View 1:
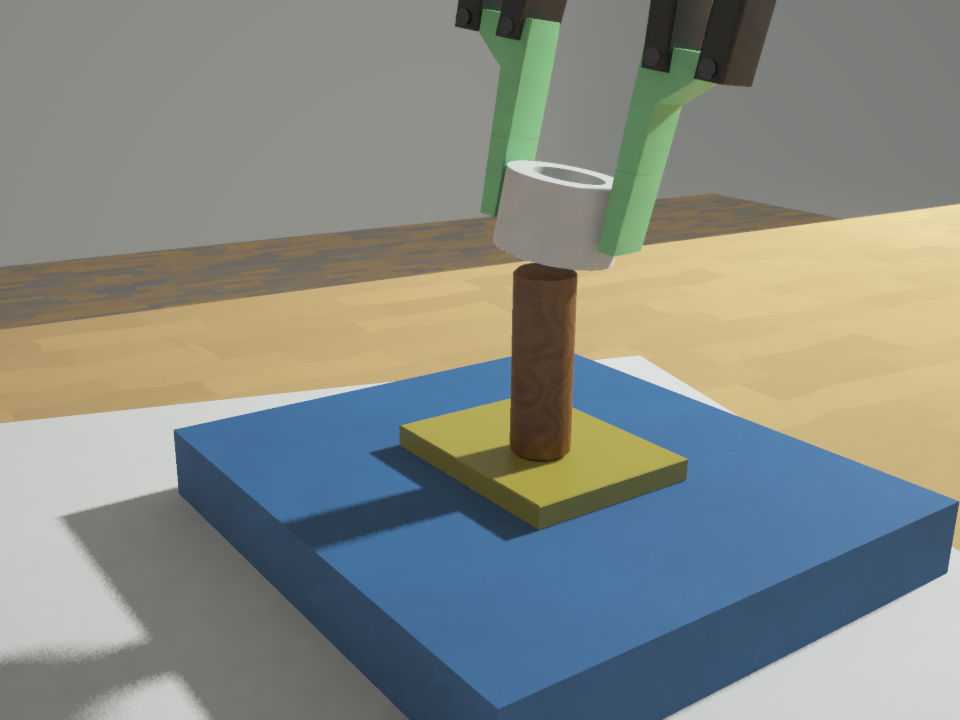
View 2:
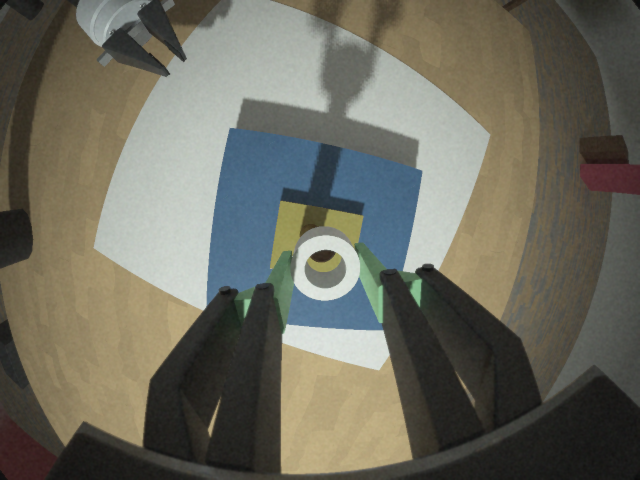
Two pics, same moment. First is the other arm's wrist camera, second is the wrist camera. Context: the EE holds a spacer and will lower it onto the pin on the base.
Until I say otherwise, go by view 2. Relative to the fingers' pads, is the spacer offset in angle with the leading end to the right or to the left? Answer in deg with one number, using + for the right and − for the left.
0
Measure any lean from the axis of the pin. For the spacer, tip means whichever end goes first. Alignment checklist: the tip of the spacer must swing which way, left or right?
left
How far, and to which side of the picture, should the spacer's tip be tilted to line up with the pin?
8° to the left
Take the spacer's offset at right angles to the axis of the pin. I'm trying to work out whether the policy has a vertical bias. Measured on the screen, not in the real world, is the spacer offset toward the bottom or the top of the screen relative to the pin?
Bottom
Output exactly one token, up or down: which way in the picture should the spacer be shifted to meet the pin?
up
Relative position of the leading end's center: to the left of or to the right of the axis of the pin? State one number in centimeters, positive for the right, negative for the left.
0.02
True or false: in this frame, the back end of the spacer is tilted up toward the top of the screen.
False
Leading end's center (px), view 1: [553, 252]
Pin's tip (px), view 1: [545, 268]
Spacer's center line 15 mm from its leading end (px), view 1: [563, 200]
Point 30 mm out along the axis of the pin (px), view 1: [548, 160]
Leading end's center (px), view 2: [323, 255]
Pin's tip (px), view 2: [322, 248]
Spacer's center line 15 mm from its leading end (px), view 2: [324, 264]
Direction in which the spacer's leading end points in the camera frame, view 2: [-0.02, -0.25, 0.97]
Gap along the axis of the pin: 0.42 cm
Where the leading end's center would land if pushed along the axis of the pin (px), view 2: [322, 254]
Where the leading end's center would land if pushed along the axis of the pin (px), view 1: [552, 266]
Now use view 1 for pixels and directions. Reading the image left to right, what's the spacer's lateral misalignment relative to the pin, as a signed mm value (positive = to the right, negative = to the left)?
+2.0 mm
